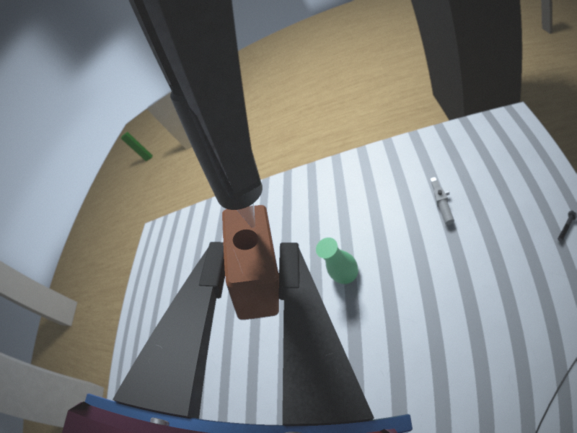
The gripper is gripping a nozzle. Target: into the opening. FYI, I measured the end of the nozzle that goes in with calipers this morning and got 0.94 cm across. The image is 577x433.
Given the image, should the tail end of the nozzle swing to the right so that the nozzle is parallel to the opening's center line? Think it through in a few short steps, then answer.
Leading end at [252, 225]
10 mm back along its center line: [246, 210]
If it were straight, that would be at [251, 208]
The difference has a component of 4.6 px to the left
At about 2.69 px/mm, that's 4.6 / 2.69 = 1.7 mm
Its tail end leans asin(1.7 / 10) = 10° that way, so its leading end points to the right
Final answer: Yes

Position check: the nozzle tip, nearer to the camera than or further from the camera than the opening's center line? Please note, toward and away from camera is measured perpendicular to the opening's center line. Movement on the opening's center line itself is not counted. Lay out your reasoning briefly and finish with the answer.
Leading end at [252, 225], opening at [245, 239]
Gap along the axis ≈ 2.8 mm
Pushed straight in, it lands at [253, 230]
Its miss has a component of 8.0 px further from the camera
Scale that way ≈ 1.96 px/mm
Offset = 8.0 / 1.96 = 4.1 mm
Final answer: Further
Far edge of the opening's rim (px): [244, 229]
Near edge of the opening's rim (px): [246, 249]
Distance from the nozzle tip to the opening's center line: 5.4 mm
